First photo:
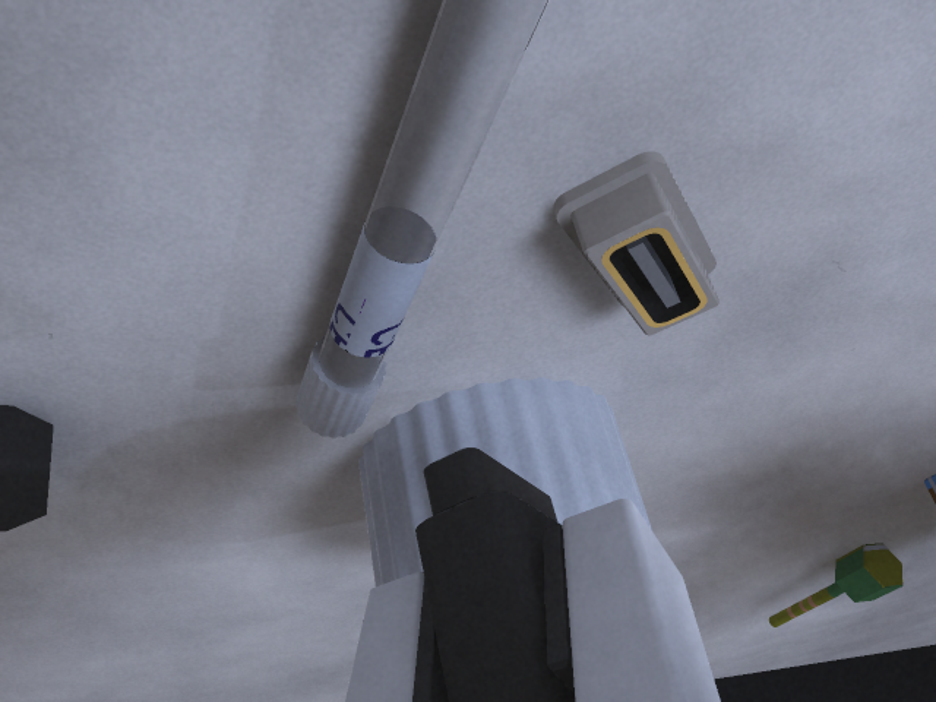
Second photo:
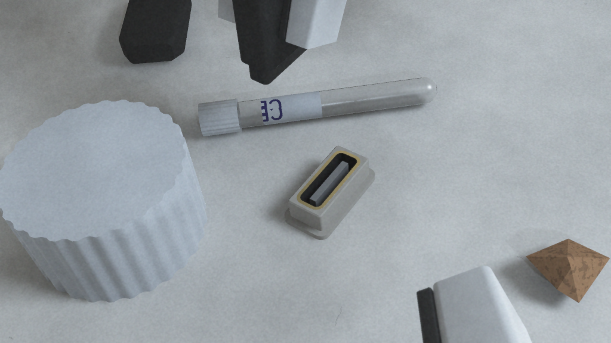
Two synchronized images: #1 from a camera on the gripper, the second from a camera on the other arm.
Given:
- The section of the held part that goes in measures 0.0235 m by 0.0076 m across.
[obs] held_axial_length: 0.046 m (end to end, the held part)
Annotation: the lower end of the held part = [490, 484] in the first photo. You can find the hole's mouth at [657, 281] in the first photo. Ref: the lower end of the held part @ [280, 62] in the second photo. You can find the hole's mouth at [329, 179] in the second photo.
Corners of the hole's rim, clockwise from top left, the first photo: [605, 254], [658, 229], [703, 305], [656, 326]
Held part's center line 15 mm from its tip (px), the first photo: [520, 599]
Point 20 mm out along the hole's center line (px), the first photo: [704, 398]
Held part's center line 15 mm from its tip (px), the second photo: [276, 22]
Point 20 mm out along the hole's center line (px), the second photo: [325, 134]
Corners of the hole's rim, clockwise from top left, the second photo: [339, 151], [359, 160], [318, 208], [297, 198]
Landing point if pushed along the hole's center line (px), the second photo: [288, 121]
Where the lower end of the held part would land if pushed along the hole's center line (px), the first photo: [452, 315]
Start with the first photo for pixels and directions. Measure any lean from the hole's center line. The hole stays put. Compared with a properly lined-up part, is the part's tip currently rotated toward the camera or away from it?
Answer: The tip is rotated 2° away from the camera.
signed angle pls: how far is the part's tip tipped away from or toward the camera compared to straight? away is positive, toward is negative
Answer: +2°
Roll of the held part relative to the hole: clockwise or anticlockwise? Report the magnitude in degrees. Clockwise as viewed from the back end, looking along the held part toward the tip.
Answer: 0°
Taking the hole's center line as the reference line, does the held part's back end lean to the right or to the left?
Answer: Right
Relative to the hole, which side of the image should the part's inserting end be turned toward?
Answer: Right
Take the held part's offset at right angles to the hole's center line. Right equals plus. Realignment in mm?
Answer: 29.6 mm
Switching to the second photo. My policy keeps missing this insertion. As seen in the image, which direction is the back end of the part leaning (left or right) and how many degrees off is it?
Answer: Right, 2 degrees
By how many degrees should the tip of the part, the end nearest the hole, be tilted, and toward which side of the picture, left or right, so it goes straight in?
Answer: 2° to the right
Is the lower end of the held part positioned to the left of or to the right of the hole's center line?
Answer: Left
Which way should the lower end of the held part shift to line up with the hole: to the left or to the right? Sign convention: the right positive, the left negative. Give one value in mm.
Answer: 11.1
